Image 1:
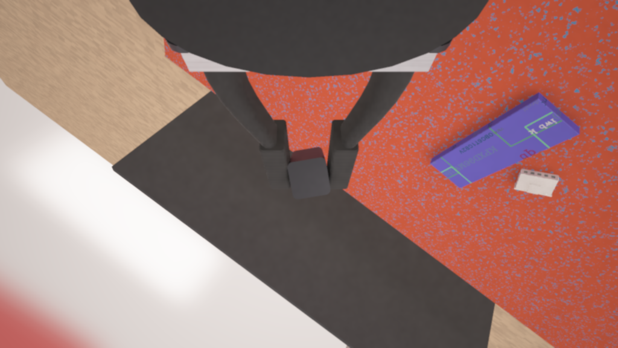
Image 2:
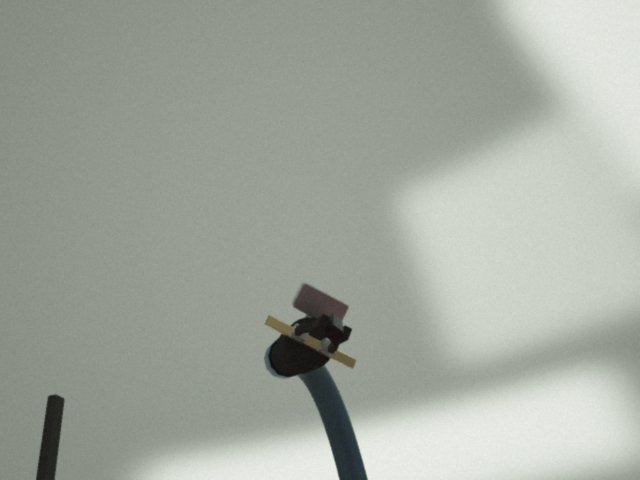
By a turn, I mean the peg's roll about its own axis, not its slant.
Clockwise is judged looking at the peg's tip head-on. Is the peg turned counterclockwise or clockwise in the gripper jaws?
clockwise

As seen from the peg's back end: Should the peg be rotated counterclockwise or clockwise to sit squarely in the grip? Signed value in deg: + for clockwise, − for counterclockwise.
10

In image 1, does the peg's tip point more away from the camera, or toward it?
away

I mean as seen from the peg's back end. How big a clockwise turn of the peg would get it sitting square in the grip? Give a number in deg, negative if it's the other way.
10

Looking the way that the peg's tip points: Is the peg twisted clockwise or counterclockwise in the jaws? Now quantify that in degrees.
10 degrees counterclockwise

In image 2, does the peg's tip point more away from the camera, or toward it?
toward
